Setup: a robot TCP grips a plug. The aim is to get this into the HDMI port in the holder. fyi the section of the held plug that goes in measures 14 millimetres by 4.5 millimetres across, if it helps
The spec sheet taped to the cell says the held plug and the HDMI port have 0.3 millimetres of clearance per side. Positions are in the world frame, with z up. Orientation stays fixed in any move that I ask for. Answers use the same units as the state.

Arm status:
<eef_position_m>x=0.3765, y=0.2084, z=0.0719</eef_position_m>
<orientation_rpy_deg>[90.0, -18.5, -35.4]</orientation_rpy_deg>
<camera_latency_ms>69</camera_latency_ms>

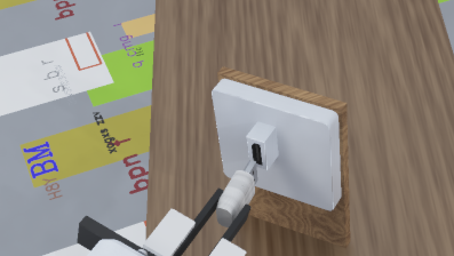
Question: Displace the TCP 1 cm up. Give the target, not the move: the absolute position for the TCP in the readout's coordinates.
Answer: x=0.3765, y=0.2084, z=0.0819
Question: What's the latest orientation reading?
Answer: [90.0, -18.5, -35.4]
